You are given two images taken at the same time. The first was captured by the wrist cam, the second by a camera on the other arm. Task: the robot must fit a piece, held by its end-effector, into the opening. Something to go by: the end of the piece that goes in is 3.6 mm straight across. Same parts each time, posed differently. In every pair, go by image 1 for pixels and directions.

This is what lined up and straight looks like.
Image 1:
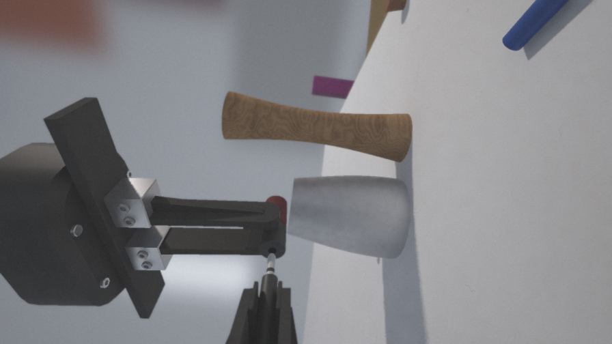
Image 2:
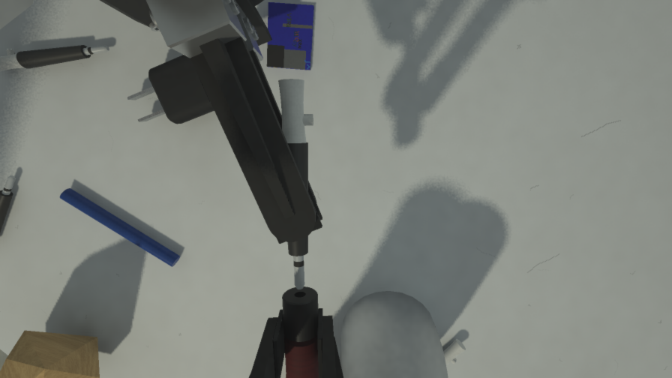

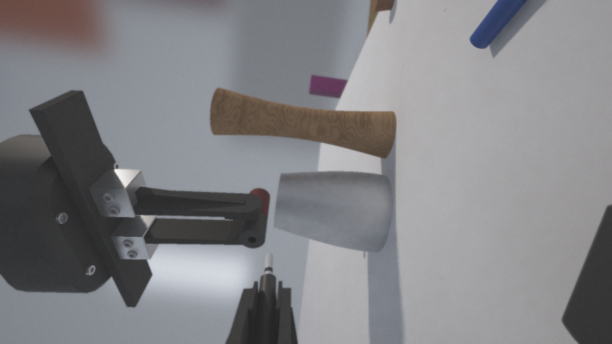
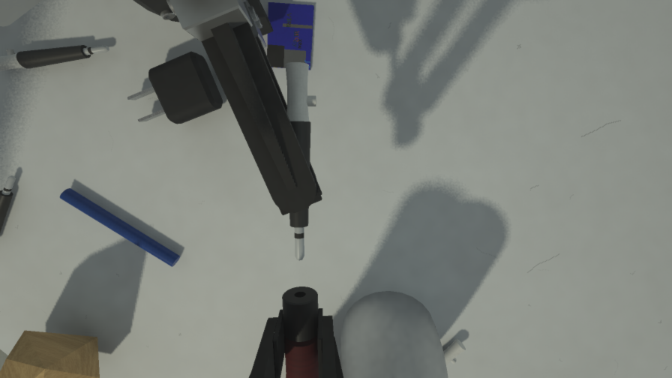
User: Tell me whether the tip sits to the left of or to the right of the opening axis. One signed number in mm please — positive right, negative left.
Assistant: 9
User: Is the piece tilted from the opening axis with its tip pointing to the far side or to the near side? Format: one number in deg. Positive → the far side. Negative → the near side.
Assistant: -1

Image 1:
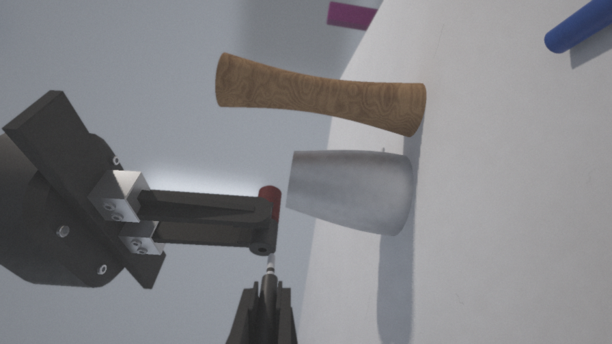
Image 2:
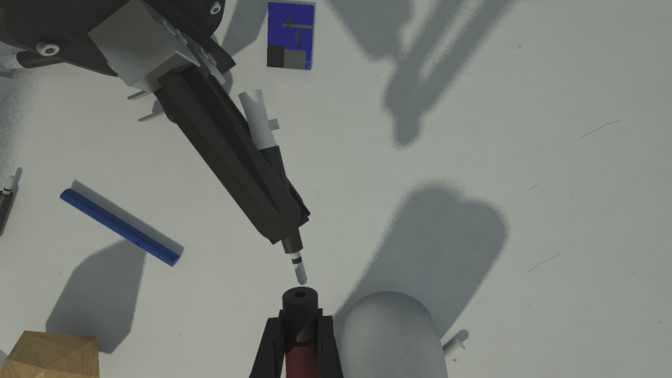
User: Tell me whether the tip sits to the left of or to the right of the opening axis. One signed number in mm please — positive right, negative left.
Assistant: 5
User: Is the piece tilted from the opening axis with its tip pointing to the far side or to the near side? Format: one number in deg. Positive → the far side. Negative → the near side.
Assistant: 13
